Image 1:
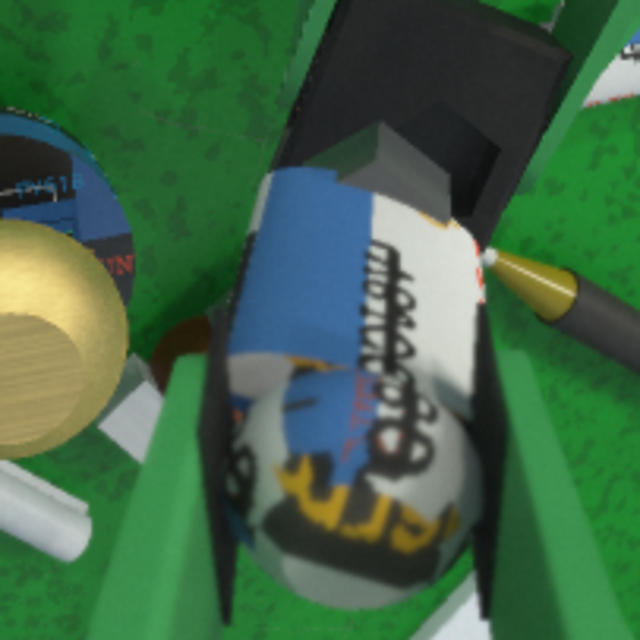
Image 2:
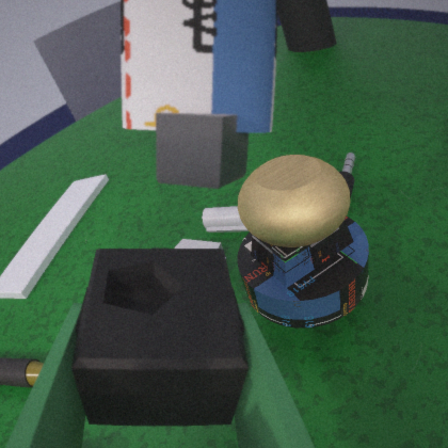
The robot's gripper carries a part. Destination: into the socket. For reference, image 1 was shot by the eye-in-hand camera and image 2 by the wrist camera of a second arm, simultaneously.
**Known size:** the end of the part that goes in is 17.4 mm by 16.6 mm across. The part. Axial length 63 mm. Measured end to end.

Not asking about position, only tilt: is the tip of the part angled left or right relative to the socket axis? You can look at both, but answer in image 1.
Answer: right

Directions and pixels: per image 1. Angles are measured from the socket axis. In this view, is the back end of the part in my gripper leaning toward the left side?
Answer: Yes

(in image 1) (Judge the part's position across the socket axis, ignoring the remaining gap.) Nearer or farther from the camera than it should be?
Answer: nearer

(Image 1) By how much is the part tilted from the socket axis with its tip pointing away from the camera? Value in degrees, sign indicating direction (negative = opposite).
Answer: -8

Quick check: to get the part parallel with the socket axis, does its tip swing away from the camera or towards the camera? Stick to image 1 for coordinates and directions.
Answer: away

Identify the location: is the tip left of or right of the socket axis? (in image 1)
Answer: left

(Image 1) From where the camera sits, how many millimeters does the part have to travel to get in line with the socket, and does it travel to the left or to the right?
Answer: 9 mm, to the right
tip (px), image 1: (374, 186)
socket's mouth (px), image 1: (436, 164)
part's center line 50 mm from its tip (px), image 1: (354, 456)
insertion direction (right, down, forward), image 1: [-0.01, -0.37, 0.93]
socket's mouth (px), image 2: (140, 285)
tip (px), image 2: (197, 175)
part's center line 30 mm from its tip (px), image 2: (200, 11)
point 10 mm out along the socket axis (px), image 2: (138, 250)
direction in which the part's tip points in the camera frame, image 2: [0.00, 0.86, 0.51]
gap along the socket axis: 28 mm
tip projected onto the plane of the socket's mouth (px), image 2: (189, 290)
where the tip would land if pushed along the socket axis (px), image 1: (369, 127)

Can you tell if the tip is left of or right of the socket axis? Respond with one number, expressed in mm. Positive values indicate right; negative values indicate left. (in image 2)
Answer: 11
